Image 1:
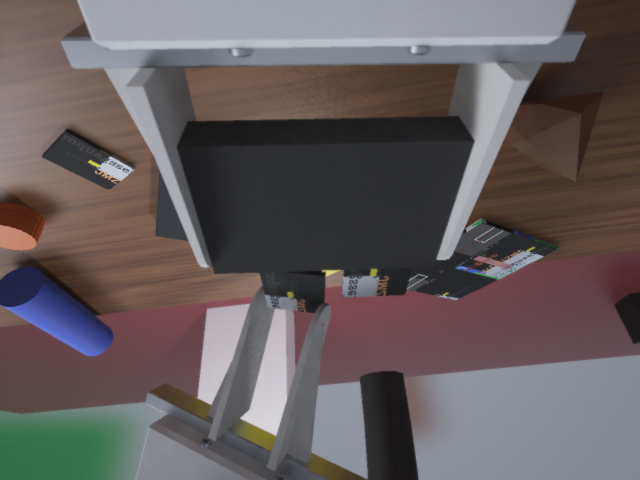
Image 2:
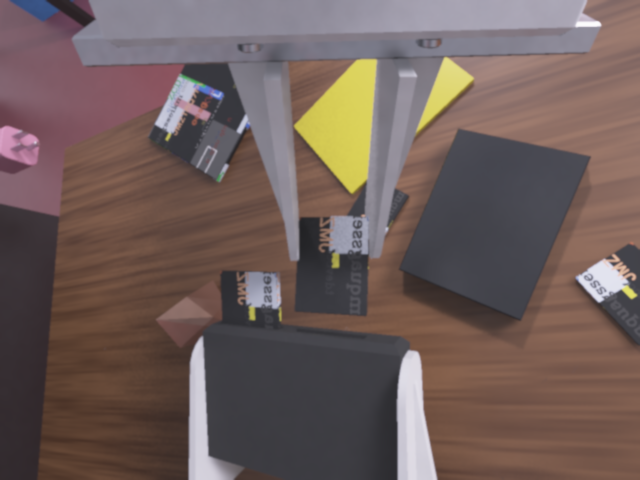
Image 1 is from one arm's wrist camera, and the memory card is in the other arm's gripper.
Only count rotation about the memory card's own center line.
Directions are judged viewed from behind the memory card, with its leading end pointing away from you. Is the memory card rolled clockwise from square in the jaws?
Yes
